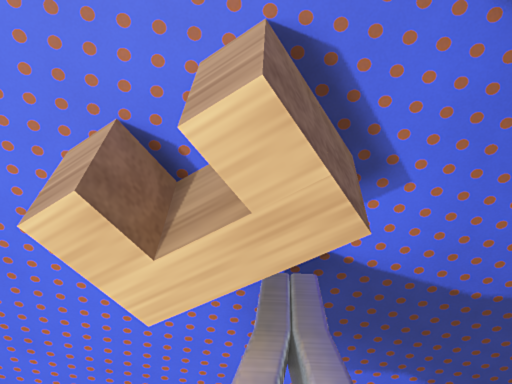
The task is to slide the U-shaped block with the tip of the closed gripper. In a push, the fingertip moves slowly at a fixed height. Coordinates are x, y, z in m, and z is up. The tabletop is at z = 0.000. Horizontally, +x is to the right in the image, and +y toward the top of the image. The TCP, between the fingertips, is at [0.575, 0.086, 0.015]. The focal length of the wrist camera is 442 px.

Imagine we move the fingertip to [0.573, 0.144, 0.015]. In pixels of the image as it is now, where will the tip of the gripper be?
[290, 148]

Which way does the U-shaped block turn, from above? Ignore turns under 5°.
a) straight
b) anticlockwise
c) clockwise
b
